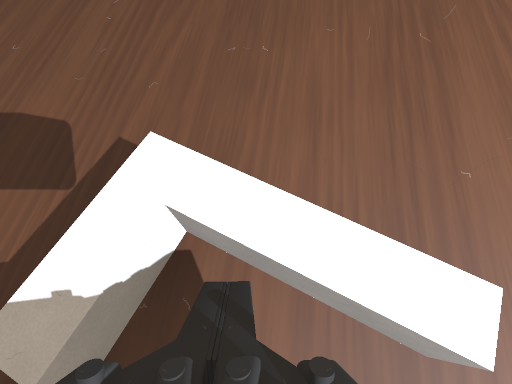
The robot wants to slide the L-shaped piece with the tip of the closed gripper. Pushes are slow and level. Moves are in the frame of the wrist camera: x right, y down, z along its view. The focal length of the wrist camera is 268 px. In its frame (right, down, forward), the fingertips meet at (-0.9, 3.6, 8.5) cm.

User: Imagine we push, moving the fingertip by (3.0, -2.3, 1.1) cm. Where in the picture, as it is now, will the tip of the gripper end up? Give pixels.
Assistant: (316, 229)

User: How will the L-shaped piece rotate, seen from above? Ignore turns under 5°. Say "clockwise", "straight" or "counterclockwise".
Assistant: counterclockwise

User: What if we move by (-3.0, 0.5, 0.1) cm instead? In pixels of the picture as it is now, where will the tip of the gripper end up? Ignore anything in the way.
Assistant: (135, 321)
